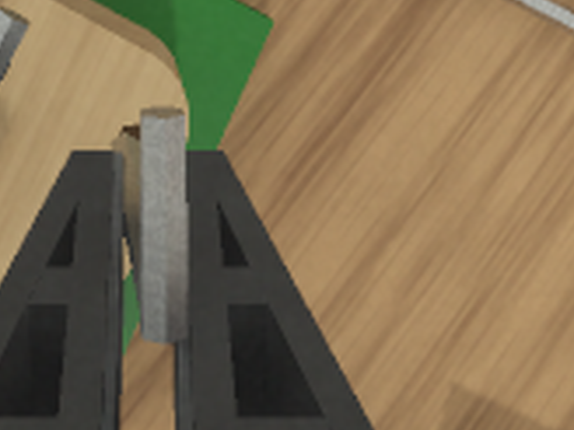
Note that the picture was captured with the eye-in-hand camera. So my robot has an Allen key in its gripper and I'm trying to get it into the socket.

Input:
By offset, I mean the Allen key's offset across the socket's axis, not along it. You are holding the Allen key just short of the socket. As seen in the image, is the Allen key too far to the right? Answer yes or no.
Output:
No
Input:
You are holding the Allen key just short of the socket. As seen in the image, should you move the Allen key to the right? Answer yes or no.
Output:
Yes
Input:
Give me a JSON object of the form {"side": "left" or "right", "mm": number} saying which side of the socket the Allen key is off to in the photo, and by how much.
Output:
{"side": "left", "mm": 1.1}
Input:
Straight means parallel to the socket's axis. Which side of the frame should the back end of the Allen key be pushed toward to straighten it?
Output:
Left
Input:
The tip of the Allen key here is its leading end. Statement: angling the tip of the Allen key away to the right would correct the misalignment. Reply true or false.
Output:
true
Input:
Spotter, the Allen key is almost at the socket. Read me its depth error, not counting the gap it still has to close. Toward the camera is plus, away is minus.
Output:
+3.8 mm
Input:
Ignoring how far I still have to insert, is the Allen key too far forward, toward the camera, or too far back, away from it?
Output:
It's too far forward.
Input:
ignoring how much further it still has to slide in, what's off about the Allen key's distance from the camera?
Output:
it's too close
